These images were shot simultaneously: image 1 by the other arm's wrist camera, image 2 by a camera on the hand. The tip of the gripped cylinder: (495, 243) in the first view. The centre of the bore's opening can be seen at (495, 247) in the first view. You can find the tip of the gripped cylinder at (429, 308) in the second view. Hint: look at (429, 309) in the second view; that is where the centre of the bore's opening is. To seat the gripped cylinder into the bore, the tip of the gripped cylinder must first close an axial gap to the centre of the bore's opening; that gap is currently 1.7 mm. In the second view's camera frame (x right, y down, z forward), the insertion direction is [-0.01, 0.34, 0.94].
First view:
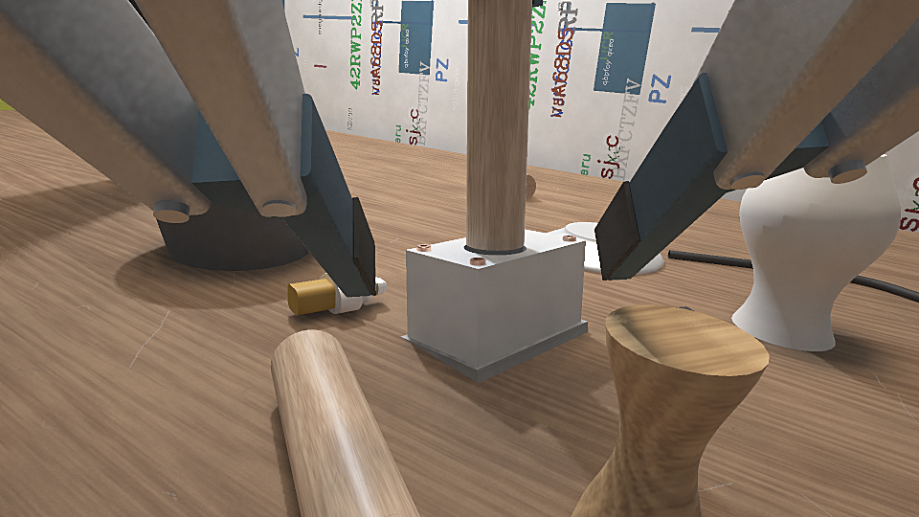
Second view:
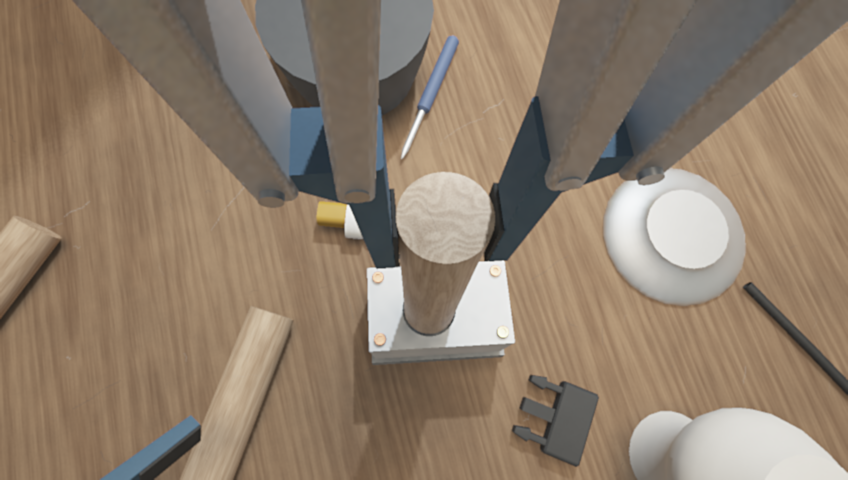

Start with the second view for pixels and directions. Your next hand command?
It's lined up and straight, so guide it straight in.
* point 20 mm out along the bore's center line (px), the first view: (495, 202)
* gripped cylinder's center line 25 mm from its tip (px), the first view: (496, 186)
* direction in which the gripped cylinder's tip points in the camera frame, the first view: [0.00, 0.97, 0.25]
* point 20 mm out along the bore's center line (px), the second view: (430, 300)
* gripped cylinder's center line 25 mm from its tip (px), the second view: (431, 297)
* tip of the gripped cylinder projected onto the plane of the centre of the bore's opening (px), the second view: (429, 309)
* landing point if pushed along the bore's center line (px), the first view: (495, 247)
